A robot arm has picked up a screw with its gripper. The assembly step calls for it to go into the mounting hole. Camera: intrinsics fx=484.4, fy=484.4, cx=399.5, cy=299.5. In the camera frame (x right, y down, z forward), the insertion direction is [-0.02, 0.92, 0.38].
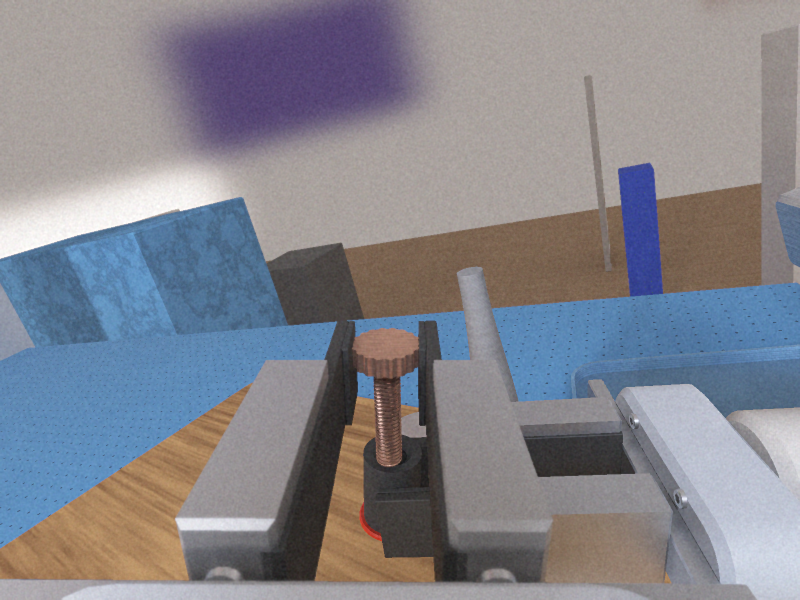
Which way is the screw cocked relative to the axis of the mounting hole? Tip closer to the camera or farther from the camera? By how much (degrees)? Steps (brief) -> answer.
If it were straight, the screw would be seen about 50° from end-on
It's seen about 50° from end-on
Its back end leans 50 - 50 = 0°
Answer: 0 deg
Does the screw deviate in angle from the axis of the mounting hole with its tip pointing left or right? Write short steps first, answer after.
Tip at [389, 458]
30 mm back along its center line: [386, 373]
If it were straight, that would be at [390, 373]
The difference has a component of 3.6 px left
At about 3.53 px/mm, that's 3.6 / 3.53 = 1.0 mm
Its back end leans asin(1.0 / 30) = 2° that way, so its tip points right
Answer: Right
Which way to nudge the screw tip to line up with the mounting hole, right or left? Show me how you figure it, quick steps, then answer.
Tip at [389, 458], mounting hole at [392, 452]
Gap along the axis ≈ 0.8 mm
Pushed straight in, it lands at [389, 460]
Its miss has a component of 3.2 px left
Scale that way ≈ 3.21 px/mm
Offset = 3.2 / 3.21 = 1.0 mm
Answer: Right
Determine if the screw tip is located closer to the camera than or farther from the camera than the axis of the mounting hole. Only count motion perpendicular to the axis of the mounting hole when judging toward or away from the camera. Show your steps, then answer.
Tip at [389, 458], mounting hole at [392, 452]
Gap along the axis ≈ 0.8 mm
Pushed straight in, it lands at [389, 460]
Its miss has a component of 8.6 px closer to the camera
Scale that way ≈ 2.18 px/mm
Offset = 8.6 / 2.18 = 3.9 mm
Answer: Closer
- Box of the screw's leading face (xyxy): [376, 450, 401, 467]
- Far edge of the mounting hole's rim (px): [392, 442]
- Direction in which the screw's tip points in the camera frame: [0.01, 0.93, 0.38]
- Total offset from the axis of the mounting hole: 4.1 mm
